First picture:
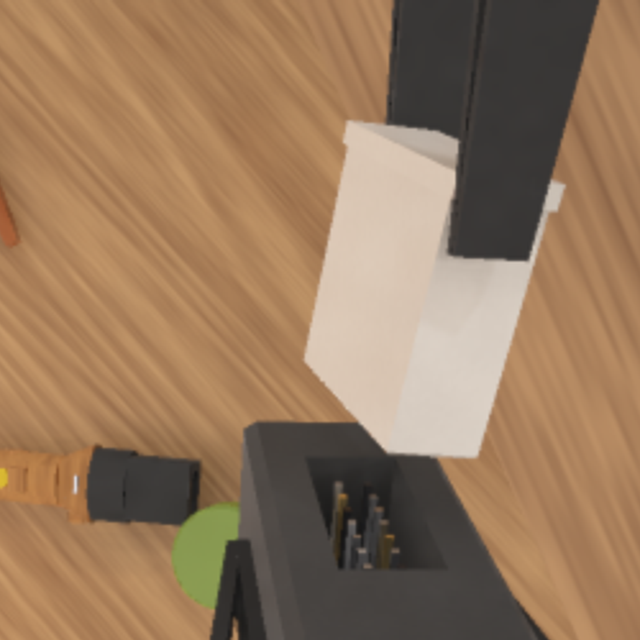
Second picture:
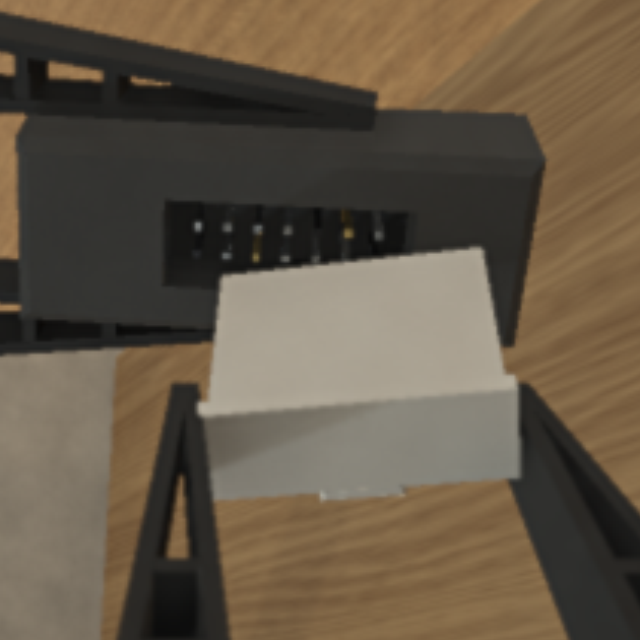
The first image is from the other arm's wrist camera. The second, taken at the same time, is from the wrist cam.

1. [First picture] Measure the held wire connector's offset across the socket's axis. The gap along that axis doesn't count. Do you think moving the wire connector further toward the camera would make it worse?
No
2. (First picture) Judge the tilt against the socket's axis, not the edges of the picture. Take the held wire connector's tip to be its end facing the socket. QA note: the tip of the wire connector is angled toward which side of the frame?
Left
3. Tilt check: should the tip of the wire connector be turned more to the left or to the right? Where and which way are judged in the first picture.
right
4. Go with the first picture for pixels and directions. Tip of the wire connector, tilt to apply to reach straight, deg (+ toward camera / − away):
-2°
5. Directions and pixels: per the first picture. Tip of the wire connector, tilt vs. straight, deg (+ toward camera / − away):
2°
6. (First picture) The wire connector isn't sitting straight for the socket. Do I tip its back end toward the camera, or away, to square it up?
Toward
